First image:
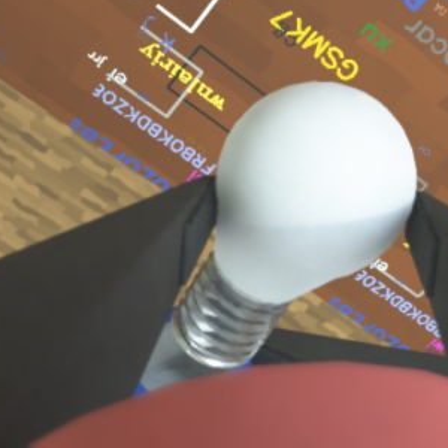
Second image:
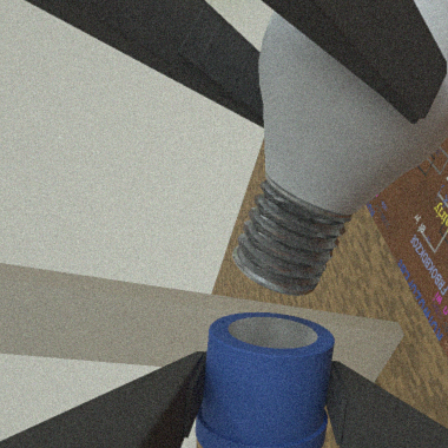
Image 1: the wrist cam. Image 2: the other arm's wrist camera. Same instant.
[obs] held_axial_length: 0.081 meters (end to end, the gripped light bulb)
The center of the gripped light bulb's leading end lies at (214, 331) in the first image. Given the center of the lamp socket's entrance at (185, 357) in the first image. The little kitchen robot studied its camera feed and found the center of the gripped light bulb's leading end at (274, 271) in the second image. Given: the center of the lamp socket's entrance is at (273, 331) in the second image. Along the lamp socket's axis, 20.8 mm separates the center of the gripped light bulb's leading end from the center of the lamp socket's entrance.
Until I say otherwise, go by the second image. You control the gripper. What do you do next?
Tilt the gripped light bulb's back end 16.4° left and 12.2° farther from the camera, pivoting on its leading end. Shift the gripped light bulb 1.8 mm right and 8.2 mm farther from the camera. Then guide it straight in.
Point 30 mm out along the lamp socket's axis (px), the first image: (197, 291)
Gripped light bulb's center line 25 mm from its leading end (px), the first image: (258, 267)
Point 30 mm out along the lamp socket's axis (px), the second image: (284, 235)
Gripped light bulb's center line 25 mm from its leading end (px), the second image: (310, 192)
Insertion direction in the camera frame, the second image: [-0.14, 0.96, 0.23]
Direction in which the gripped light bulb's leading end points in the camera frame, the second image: [-0.43, 0.82, 0.37]
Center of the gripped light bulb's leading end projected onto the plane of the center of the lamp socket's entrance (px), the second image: (266, 340)
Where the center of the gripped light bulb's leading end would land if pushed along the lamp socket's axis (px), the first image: (204, 376)
